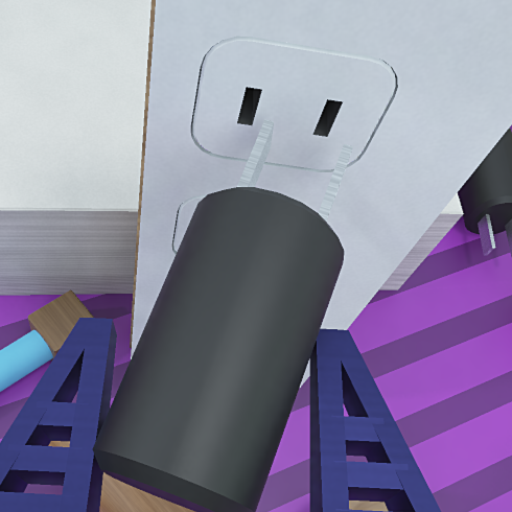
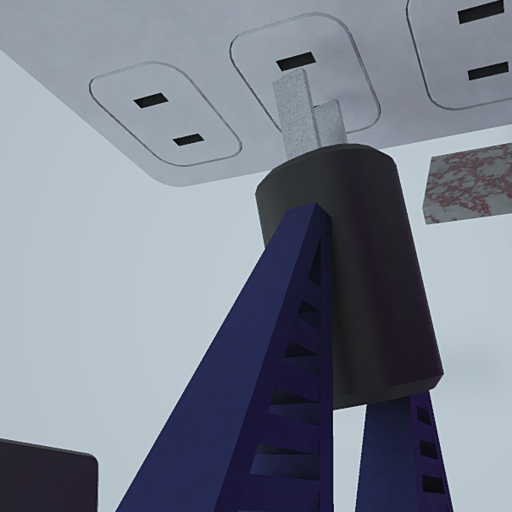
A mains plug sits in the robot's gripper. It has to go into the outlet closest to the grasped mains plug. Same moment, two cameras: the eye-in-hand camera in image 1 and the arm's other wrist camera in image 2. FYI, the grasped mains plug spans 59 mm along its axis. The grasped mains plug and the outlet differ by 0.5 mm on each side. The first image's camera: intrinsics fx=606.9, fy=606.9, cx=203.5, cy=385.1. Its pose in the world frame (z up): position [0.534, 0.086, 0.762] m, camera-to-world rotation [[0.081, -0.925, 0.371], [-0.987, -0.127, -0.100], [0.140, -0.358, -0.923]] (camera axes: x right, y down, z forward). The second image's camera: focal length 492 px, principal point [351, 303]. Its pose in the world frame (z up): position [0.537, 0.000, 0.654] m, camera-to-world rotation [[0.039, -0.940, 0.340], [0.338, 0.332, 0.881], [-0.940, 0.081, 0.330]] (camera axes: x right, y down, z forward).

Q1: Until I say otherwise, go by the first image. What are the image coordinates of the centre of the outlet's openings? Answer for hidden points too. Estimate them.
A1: [288, 112]
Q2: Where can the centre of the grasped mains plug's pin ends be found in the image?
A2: [306, 144]
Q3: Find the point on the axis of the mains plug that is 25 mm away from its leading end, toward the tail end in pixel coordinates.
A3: [253, 281]
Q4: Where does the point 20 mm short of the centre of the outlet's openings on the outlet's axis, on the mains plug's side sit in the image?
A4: [288, 217]
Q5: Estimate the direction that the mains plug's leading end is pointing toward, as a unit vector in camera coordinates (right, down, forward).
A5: [0.36, -0.90, 0.23]
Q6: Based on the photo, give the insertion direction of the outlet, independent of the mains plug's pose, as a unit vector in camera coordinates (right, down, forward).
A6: [0.05, -0.93, 0.37]
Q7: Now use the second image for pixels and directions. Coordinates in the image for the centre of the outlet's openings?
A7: [309, 86]
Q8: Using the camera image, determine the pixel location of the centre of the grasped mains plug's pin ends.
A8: [307, 90]
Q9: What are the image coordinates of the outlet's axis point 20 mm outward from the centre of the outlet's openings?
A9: [301, 169]
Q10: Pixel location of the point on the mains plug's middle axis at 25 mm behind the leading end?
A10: [332, 214]
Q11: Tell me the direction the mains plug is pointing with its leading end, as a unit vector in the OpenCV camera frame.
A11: [-0.20, -0.97, 0.15]
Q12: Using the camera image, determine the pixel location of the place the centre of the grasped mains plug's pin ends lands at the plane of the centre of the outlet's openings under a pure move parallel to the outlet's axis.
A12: [309, 72]
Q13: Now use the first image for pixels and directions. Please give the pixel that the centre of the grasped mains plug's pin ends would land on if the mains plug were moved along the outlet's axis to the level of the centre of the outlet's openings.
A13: [306, 122]
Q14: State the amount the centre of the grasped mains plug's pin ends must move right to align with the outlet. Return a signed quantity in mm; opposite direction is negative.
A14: -3
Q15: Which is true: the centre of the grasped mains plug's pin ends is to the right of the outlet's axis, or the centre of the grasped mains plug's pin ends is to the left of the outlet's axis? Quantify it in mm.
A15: 3 mm right
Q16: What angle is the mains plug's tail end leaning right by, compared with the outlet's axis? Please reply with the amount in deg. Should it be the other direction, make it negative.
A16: -18.8
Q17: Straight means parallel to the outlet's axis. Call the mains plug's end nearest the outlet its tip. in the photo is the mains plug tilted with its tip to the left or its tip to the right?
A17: right
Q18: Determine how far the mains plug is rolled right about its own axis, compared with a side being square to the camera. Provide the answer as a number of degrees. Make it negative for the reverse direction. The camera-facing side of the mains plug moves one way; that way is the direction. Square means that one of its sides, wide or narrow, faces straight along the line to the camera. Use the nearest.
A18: -5.6
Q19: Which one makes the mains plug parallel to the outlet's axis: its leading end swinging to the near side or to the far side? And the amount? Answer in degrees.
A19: 4.1 degrees to the far side
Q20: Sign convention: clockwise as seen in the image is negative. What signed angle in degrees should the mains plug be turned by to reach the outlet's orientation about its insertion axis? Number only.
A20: -7.7
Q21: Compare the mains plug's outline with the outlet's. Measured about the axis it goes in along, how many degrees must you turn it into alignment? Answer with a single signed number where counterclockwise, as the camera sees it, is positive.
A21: -7.7 degrees
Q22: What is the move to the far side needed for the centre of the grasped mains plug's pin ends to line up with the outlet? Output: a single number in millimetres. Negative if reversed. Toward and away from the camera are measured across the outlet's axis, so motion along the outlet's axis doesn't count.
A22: -2
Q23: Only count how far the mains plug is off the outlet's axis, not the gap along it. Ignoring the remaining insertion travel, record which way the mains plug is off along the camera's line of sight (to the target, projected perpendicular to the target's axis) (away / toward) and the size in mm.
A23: Away, 2 mm
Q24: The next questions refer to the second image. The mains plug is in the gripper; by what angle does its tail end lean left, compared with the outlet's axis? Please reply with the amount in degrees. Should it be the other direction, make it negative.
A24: -16.1
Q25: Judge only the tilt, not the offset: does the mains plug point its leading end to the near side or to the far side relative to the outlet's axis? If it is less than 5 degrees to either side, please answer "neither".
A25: near side
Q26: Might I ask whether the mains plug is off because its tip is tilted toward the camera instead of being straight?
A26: Yes
